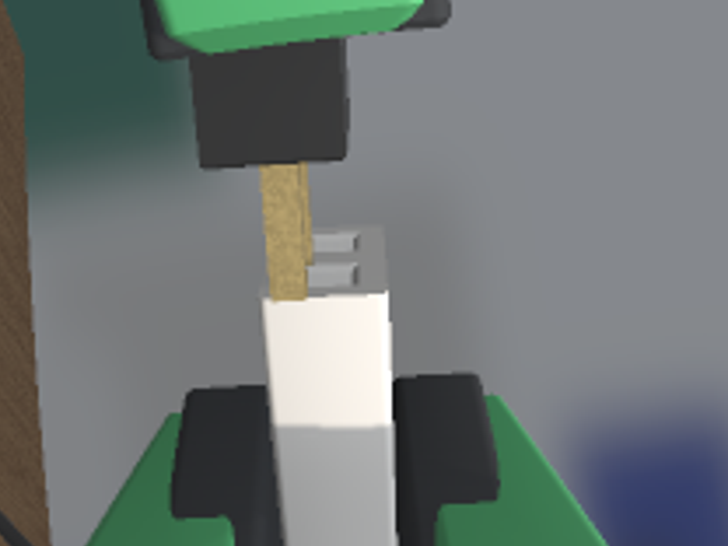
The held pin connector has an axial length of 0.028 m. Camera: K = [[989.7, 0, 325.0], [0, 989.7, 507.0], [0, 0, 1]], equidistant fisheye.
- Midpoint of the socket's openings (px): (326,258)
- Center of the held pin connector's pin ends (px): (293,278)
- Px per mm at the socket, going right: 13.0
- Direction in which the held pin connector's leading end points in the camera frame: [0.06, 0.86, 0.51]
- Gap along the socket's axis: 0.3 mm
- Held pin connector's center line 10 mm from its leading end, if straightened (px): (283,142)
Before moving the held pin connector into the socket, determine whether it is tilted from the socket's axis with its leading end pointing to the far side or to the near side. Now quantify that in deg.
2° to the near side
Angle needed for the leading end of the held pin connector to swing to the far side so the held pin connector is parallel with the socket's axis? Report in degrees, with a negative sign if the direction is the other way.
+2
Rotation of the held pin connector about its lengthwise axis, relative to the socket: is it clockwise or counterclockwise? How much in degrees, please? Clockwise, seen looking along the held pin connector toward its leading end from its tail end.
0°
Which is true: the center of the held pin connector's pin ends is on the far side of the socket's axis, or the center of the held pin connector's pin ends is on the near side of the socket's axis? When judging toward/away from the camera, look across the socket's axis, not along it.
Near side
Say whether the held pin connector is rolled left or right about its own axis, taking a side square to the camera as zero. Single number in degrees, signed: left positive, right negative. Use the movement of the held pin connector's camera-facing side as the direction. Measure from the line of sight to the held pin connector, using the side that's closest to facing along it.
+5
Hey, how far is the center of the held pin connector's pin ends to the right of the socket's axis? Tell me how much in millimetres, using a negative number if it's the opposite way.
-2.5
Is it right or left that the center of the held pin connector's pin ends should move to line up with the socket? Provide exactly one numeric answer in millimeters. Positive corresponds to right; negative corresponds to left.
+2.5
